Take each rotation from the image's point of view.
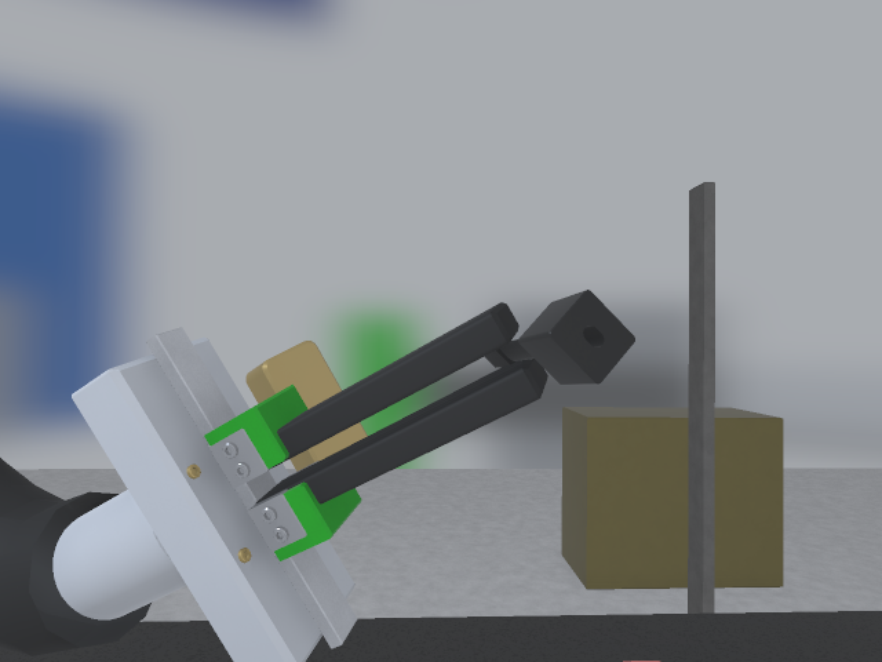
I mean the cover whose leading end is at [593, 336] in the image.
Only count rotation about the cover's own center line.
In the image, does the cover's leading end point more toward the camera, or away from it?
Toward
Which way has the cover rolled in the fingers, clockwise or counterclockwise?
Counterclockwise
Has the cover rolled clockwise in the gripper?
No
